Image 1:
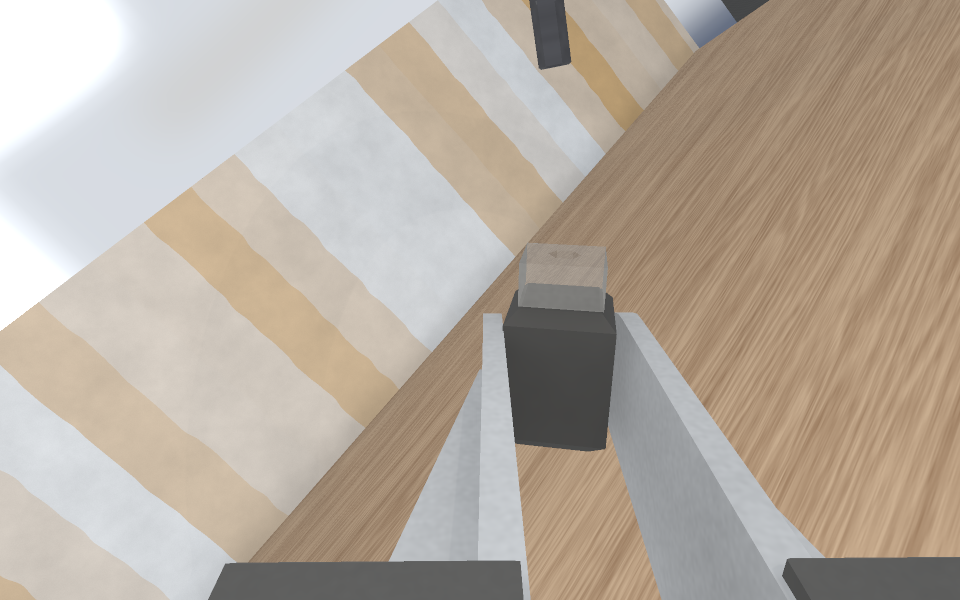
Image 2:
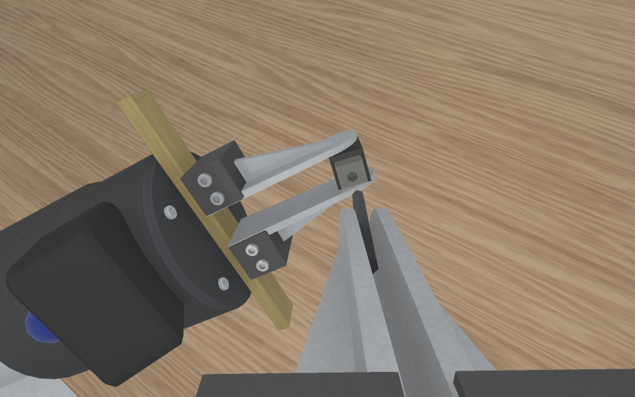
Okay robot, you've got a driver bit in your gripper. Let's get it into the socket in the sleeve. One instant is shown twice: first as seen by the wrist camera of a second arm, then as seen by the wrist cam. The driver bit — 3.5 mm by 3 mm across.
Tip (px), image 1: (555, 67)
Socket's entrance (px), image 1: (564, 254)
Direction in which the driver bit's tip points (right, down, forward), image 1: [0.18, 0.92, 0.34]
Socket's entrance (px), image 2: (352, 176)
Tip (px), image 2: (357, 195)
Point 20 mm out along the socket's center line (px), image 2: (359, 201)
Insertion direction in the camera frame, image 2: [-0.02, -0.41, 0.91]
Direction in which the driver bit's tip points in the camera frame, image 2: [0.07, -0.25, 0.97]
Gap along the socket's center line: 20.5 mm
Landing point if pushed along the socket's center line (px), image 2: (351, 170)
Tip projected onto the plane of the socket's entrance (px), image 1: (546, 253)
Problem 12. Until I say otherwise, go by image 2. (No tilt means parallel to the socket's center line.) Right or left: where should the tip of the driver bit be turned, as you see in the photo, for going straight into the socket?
left
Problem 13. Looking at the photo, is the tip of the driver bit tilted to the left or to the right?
To the right.
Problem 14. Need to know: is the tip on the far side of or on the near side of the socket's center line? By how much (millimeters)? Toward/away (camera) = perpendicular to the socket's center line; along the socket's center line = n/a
2.2 mm to the near side
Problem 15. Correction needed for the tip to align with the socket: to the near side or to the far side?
Far side
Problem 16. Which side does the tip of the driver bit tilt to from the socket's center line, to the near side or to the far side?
Far side
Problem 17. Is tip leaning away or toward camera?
away
